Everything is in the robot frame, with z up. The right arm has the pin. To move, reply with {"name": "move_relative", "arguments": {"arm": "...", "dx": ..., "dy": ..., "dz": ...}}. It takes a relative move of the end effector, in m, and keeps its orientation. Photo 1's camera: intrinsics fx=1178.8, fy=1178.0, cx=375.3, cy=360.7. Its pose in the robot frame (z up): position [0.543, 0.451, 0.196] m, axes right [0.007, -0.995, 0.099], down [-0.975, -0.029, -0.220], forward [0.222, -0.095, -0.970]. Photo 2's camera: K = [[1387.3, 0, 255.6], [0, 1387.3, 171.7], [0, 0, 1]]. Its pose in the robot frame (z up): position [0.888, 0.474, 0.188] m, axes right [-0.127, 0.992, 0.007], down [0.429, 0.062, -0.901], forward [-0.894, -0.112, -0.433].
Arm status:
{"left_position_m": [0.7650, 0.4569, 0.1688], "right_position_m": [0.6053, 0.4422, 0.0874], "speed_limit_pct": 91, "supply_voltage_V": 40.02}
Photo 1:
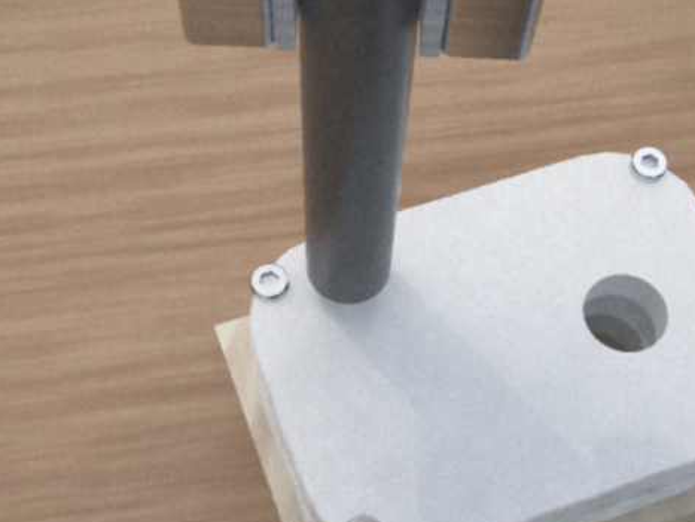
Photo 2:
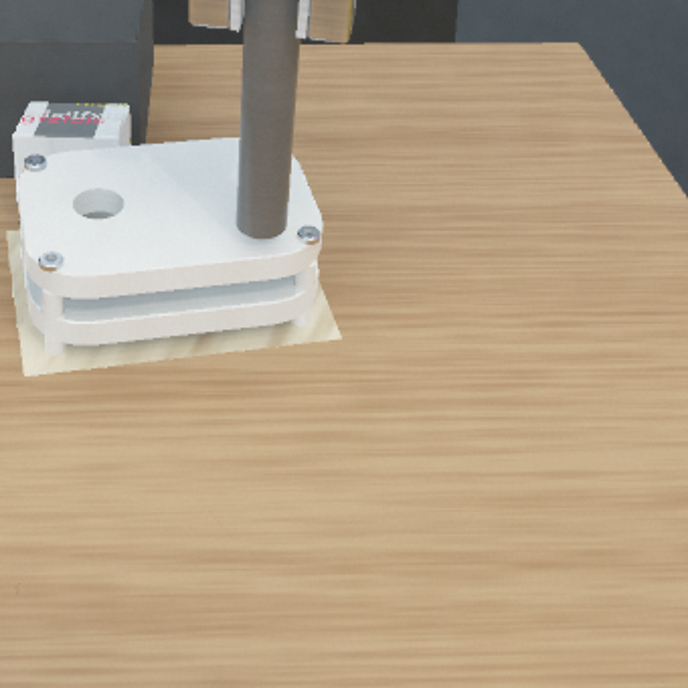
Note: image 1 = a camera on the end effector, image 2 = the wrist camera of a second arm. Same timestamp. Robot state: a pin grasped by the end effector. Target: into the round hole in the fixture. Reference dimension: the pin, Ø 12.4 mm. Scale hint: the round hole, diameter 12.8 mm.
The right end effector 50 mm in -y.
{"name": "move_relative", "arguments": {"arm": "right", "dx": 0.0000, "dy": -0.0500, "dz": 0.0000}}
